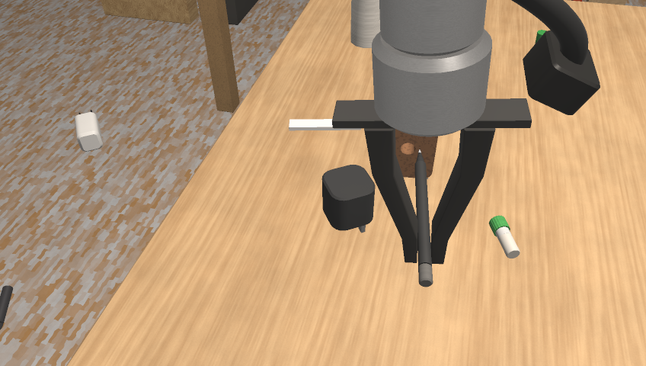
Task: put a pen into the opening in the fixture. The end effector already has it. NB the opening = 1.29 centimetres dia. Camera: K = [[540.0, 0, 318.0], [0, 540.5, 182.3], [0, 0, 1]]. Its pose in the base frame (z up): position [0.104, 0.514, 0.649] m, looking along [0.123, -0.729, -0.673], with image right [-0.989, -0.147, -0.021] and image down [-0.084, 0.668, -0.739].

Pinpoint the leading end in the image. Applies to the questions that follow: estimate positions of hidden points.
[419, 149]
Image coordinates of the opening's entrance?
[408, 148]
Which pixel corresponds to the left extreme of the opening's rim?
[400, 148]
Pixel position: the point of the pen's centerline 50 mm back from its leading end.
[421, 187]
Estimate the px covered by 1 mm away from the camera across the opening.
0.9
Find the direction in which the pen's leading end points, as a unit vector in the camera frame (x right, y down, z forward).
[0.11, -0.66, 0.74]
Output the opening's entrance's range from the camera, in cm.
48.7 cm
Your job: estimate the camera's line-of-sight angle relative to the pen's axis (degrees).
38.1 deg
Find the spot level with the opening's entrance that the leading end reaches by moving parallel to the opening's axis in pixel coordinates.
[419, 149]
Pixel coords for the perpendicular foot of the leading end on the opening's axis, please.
[408, 149]
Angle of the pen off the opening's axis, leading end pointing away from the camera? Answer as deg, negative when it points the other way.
+0.6
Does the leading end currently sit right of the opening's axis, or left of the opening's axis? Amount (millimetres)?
right, 10 mm
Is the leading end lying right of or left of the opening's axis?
right
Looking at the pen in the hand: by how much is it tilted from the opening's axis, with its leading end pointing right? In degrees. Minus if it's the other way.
-2.2
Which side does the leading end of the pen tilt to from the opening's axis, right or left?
left
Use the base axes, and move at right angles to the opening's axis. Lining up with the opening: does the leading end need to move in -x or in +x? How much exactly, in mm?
+x, 10 mm
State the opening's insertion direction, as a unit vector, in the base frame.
[0.00, -1.00, 0.00]
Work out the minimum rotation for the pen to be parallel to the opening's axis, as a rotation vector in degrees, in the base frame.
[-1, 0, -2]
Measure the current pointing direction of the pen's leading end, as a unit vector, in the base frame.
[0.04, -1.00, -0.01]
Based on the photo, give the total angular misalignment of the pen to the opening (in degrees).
2.3 deg
